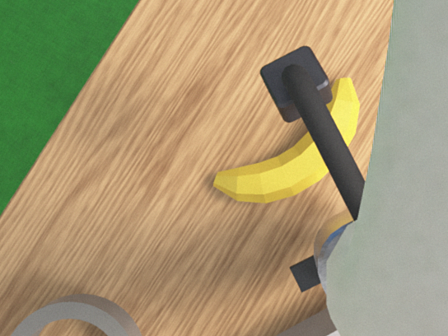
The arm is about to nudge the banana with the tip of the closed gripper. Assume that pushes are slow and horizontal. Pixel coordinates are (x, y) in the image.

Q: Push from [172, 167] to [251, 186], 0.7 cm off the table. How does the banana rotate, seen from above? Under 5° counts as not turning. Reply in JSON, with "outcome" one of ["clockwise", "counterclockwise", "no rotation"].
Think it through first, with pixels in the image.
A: In the image, it goes mostly right.
The center of mass is at [300, 155].
The push's line passes below the center of mass.
Pushing right, below the center of mass, turns it counterclockwise.
Answer: {"outcome": "counterclockwise"}
